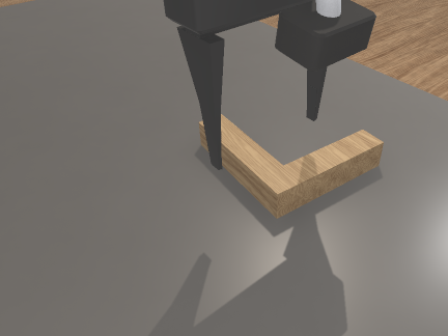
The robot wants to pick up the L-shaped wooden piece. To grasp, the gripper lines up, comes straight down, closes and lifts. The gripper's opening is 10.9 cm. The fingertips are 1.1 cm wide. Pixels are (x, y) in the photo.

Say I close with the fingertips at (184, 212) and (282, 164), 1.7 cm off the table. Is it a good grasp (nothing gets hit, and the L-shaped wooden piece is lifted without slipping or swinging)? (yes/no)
yes
